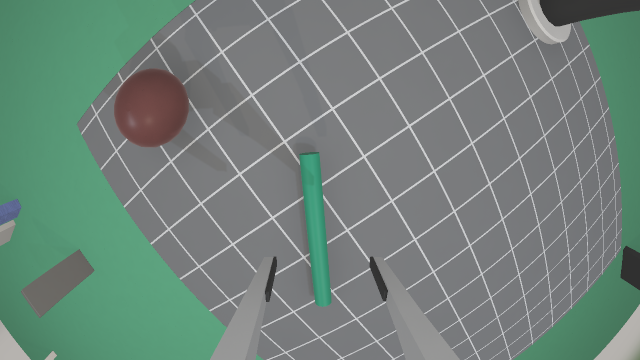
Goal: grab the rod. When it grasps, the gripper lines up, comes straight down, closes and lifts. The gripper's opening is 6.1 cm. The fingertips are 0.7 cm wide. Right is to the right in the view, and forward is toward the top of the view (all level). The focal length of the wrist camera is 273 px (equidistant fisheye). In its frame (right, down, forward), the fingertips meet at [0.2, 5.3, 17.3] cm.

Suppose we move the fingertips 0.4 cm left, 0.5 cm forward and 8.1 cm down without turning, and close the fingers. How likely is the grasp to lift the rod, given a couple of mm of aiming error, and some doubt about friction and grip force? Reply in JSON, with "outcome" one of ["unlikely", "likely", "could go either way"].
{"outcome": "unlikely"}
